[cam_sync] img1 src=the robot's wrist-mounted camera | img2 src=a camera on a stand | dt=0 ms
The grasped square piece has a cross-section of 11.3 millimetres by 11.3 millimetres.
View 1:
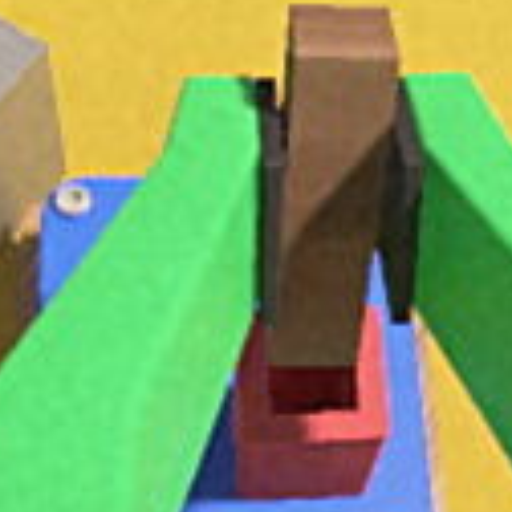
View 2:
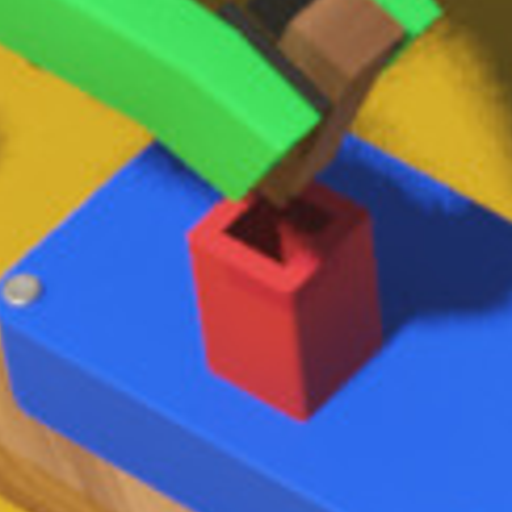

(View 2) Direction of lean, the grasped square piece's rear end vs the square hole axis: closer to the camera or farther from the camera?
Closer

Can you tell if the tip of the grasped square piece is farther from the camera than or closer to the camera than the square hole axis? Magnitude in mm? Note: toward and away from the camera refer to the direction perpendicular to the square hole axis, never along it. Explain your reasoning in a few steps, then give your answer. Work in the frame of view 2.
View 2: tip at [277, 158], square hole at [278, 224]
View 1: tip at [309, 335], square hole at [312, 372]
Let g be the gap along the axis, d the offset away from view 2's camera, and s the offset to the right in view 2
s ≈ 1.1 mm
In view 2 it looks 9.7 mm out along the axis: 0.66 g + 0.75 d = 9.7
In view 1 it looks 4.7 mm out along the axis: 0.36 g - 0.8 d + 0.48 s = 4.7
Solving: g = 13.6 mm, d = 0.9 mm
Final answer: Farther, 0.9 mm

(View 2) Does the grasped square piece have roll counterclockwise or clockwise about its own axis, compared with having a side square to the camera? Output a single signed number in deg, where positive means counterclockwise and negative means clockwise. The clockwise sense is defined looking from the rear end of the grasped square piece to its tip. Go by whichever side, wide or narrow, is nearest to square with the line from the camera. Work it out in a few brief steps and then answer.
Across its tip, its midline runs from [249, 132] to [306, 184]
Square to the camera, that would run from [242, 140] to [312, 175]
So it's rolled about 18° clockwise
Final answer: -18

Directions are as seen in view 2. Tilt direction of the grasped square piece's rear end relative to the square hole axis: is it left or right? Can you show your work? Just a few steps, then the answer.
Tip at [277, 158]
30 mm back along its center line: [322, 73]
If it were straight, that would be at [259, 17]
The difference has a component of 55.3 px right
At about 7.26 px/mm, that's 55.3 / 7.26 = 7.6 mm
Its rear end leans asin(7.6 / 30) = 15° that way, so its tip points left
Final answer: Right
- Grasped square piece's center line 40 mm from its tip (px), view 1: [339, 75]
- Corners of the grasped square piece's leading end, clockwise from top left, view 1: [263, 305], [349, 306], [358, 365], [266, 365]
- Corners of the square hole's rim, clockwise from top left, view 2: [220, 232], [273, 182], [337, 217], [284, 267]
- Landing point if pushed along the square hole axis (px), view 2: [285, 219]
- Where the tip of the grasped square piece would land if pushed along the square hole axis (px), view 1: [302, 372]
